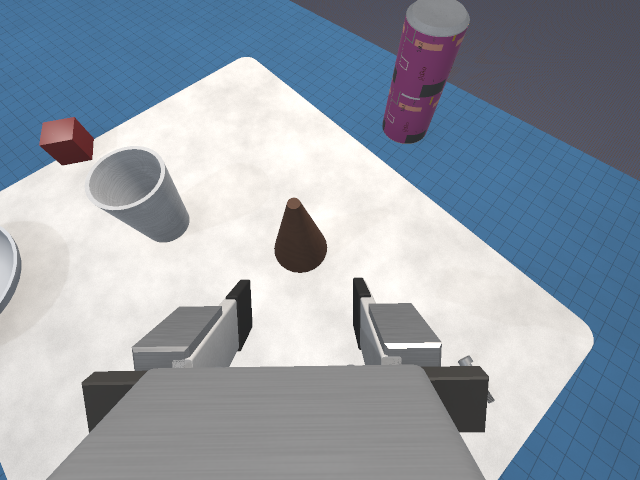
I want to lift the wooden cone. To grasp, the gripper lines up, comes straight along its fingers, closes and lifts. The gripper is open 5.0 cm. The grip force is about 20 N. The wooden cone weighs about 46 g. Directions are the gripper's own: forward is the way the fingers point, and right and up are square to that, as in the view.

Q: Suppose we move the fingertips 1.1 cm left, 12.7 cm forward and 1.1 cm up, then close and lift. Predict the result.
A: It's held firmly, and lifts cleanly.
